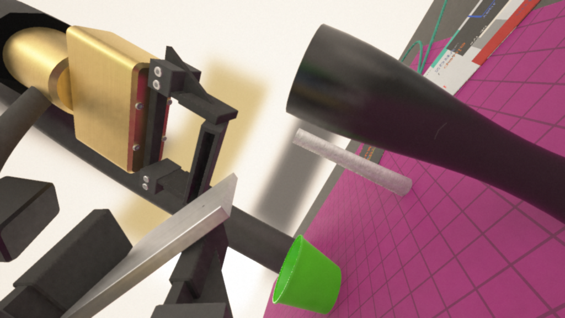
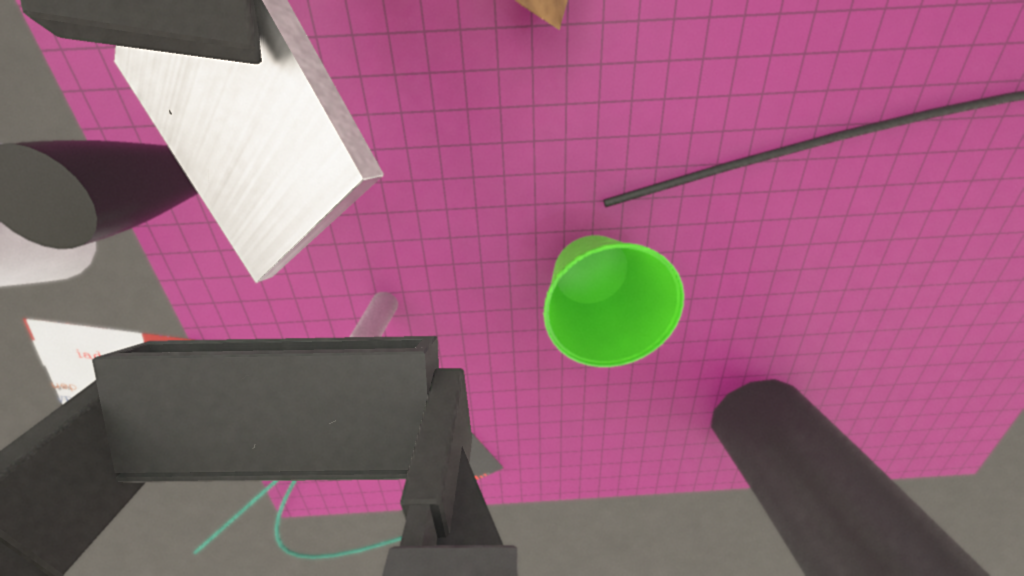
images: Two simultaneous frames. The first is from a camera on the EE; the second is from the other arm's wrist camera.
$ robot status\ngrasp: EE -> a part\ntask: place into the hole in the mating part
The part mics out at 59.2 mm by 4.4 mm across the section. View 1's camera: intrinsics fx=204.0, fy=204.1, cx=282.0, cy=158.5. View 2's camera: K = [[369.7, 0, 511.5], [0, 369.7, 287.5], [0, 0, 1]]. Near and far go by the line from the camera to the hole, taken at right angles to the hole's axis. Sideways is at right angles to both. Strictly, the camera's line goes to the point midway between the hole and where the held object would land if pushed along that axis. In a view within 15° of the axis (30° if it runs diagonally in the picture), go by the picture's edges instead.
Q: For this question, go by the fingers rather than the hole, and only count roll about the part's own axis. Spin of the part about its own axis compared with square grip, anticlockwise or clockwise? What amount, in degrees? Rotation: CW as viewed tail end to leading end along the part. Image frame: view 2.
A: 33 degrees anticlockwise
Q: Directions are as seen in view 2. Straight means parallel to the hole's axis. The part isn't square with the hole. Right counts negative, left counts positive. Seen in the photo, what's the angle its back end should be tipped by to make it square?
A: -22°
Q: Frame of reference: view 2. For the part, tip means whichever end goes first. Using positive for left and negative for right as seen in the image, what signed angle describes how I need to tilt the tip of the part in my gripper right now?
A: 22°
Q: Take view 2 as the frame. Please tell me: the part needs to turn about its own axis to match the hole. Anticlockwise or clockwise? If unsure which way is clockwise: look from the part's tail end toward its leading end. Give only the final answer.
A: Anticlockwise
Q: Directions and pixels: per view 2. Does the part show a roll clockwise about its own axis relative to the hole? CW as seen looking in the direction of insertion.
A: Yes
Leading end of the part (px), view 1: (193, 204)
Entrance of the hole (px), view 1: (199, 172)
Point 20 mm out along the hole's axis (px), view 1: (187, 192)
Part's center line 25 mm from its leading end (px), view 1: (179, 222)
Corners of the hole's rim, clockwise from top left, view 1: (204, 131), (215, 135), (195, 205), (186, 203)
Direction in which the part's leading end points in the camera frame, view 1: [-0.17, -0.11, 0.98]
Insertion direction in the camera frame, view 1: [-0.01, -0.51, 0.86]
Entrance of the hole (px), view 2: (275, 345)
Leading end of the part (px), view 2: (306, 240)
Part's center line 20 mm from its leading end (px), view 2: (255, 155)
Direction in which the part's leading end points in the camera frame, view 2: [0.46, 0.88, 0.15]
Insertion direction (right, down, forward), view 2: [0.02, 0.99, 0.15]
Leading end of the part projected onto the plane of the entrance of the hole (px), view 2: (317, 337)
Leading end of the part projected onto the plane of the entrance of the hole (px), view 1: (205, 181)
